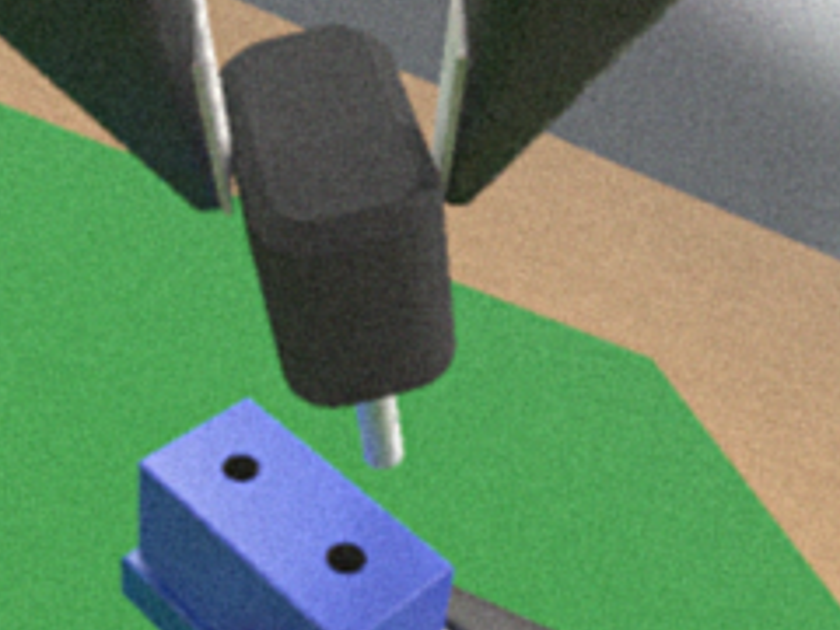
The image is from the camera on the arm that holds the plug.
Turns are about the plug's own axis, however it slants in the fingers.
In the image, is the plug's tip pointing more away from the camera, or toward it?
away

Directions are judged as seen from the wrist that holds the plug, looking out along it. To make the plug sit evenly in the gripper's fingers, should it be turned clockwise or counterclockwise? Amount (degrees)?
clockwise, 12°
